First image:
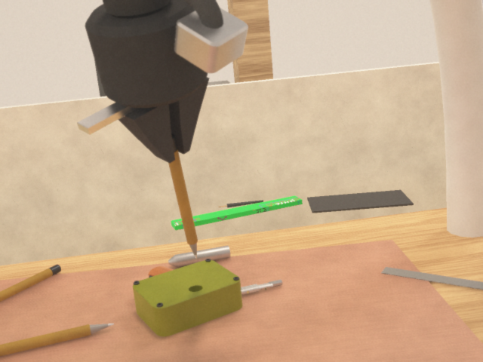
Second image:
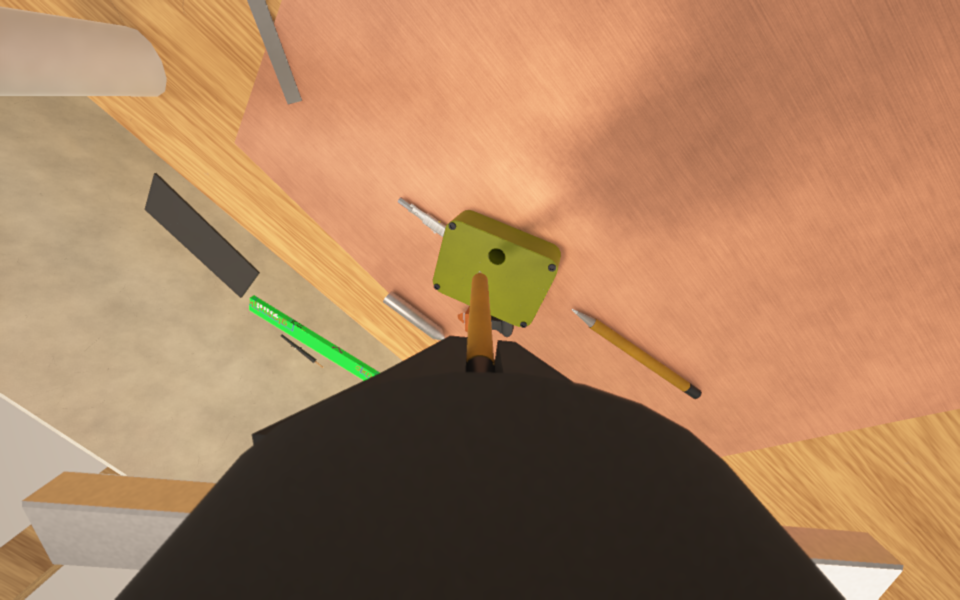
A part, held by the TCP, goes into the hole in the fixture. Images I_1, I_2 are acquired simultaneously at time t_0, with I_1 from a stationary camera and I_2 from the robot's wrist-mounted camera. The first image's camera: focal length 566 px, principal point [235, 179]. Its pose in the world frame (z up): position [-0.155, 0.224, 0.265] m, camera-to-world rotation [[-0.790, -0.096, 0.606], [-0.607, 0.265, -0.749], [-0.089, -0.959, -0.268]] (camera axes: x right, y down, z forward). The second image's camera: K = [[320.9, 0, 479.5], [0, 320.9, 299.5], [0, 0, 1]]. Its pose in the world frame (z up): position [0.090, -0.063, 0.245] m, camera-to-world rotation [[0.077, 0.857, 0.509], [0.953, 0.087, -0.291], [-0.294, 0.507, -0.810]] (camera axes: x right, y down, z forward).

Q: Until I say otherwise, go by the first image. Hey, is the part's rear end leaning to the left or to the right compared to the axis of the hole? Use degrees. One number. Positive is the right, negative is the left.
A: -5

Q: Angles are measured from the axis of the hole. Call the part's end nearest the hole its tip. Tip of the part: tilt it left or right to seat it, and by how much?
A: Left by 5°

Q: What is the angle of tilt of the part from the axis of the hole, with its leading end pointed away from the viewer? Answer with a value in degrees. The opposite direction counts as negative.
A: 20

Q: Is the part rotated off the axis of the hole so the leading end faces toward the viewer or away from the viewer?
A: away

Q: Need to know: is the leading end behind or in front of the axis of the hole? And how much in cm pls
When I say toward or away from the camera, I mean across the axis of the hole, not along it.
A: behind, 0.19 cm

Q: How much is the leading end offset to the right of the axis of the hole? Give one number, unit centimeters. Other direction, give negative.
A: 0.39

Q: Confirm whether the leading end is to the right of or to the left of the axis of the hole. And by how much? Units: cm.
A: right, 0.39 cm
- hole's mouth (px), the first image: [195, 288]
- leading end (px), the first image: [196, 258]
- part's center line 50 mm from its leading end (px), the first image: [186, 217]
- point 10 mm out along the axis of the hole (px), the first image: [194, 278]
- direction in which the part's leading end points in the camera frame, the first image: [0.12, 0.80, 0.59]
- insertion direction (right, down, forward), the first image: [0.09, 0.96, 0.27]
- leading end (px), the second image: [479, 271]
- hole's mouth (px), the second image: [496, 256]
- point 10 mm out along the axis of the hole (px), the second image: [493, 262]
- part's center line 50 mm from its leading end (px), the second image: [479, 296]
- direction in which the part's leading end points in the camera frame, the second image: [0.00, -0.34, 0.94]
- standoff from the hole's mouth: 2.92 cm
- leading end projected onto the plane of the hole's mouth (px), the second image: [491, 254]
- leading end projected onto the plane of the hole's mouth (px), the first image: [199, 286]
